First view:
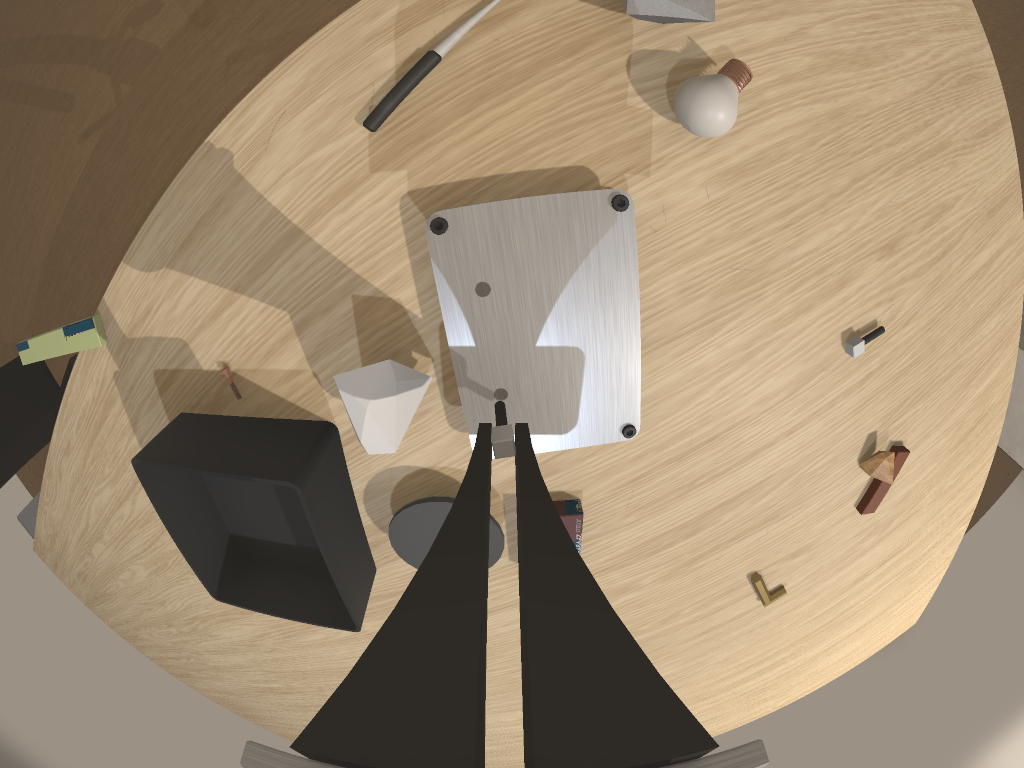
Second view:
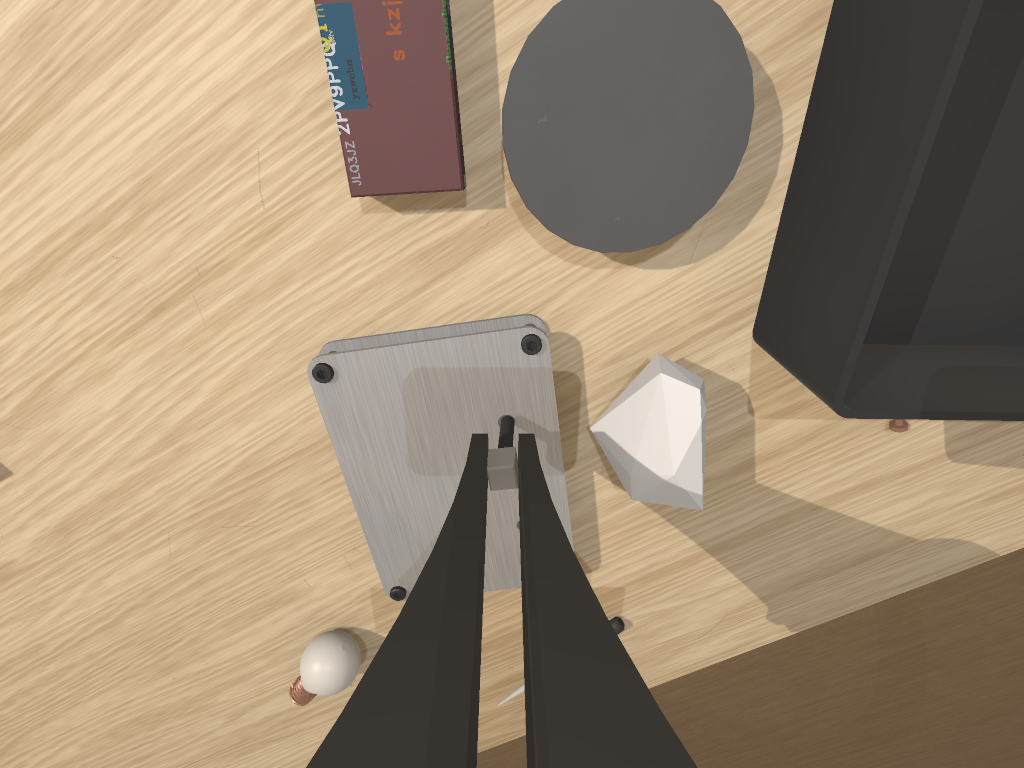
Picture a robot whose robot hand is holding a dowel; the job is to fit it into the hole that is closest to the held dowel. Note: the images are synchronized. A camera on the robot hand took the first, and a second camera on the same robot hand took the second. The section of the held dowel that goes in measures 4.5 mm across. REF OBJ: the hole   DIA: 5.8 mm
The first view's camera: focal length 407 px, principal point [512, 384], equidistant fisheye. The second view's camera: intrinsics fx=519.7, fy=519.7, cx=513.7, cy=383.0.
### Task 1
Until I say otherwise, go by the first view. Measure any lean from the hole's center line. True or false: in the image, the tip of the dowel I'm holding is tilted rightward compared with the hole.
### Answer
False
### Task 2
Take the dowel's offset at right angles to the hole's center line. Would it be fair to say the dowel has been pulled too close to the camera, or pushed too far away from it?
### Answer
pushed
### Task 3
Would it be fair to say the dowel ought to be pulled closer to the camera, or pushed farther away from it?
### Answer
pulled
